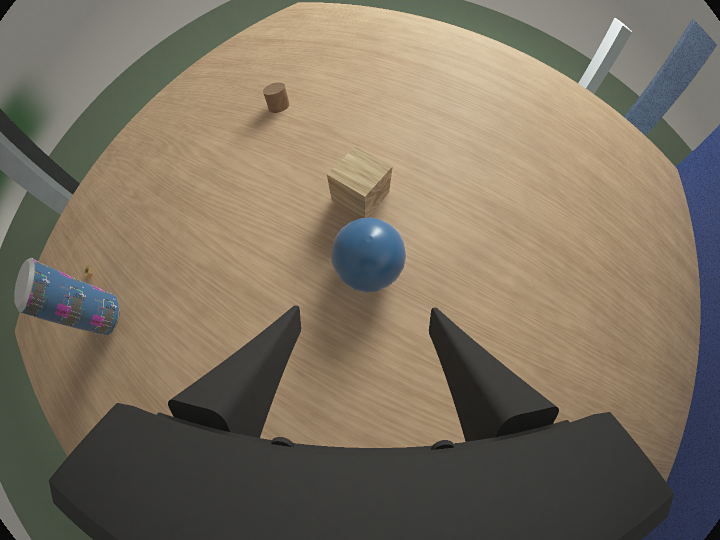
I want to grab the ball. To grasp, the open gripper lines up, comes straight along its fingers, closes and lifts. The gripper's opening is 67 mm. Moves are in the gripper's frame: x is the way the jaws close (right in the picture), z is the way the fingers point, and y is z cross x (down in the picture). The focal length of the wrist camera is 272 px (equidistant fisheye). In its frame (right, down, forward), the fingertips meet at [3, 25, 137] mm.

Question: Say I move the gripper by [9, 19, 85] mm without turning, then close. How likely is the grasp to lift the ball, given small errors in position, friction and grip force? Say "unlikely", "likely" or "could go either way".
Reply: unlikely
